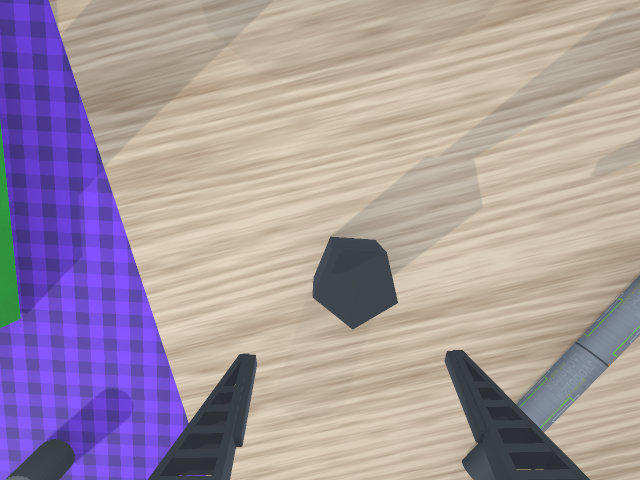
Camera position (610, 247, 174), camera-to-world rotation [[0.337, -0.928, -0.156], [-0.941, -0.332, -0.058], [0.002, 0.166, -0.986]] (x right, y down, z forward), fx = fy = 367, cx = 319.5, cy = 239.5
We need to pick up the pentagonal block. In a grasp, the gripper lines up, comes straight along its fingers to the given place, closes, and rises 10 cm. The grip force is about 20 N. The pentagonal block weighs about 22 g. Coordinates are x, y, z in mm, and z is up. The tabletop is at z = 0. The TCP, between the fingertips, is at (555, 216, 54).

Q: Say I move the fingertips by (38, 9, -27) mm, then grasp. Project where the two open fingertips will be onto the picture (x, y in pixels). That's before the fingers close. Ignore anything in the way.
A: (275, 238) and (438, 235)

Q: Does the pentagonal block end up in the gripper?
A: No
